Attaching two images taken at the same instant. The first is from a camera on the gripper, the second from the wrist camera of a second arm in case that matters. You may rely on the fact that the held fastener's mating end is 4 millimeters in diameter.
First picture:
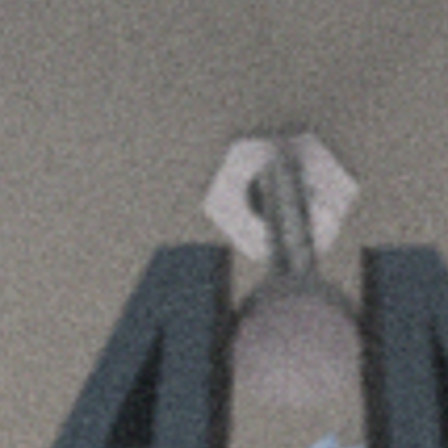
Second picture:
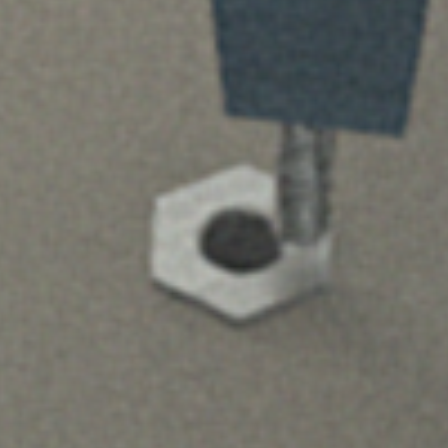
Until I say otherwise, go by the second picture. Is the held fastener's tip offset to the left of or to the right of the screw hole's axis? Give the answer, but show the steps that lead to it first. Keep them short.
Tip at (301,225), screw hole at (241,239)
Gap along the axis ≈ 2.5 mm
Pushed straight in, it lands at (299,250)
Its miss has a component of 58.5 px right
Scale that way ≈ 15.16 px/mm
Offset = 58.5 / 15.16 = 3.9 mm
Answer: right
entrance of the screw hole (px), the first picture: (280,197)
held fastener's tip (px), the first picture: (285,173)
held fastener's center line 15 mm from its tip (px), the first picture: (292,283)
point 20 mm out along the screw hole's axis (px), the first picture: (289,347)
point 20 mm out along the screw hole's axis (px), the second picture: (247,25)
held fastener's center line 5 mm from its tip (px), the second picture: (303,173)
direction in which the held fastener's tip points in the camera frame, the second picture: [-0.03, 0.63, 0.78]
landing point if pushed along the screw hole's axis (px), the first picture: (284,156)
